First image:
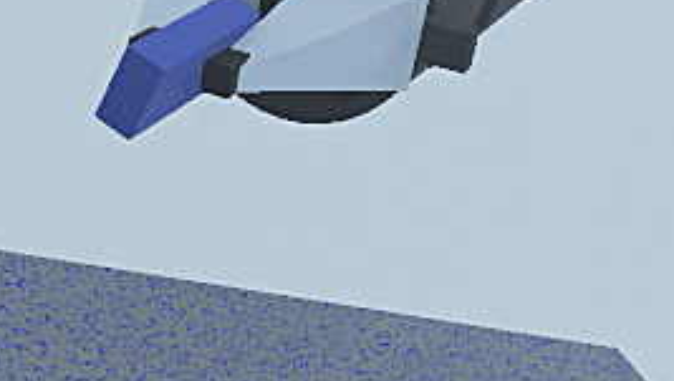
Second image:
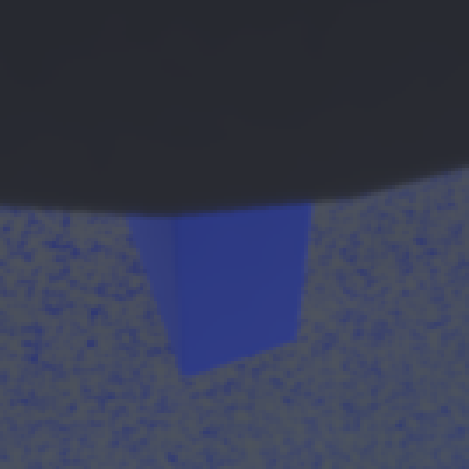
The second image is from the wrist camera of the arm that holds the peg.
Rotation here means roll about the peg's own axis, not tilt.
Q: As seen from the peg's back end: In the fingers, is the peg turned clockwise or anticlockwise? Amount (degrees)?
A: 18.5° anticlockwise
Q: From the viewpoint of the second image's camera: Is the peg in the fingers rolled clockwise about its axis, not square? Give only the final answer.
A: No
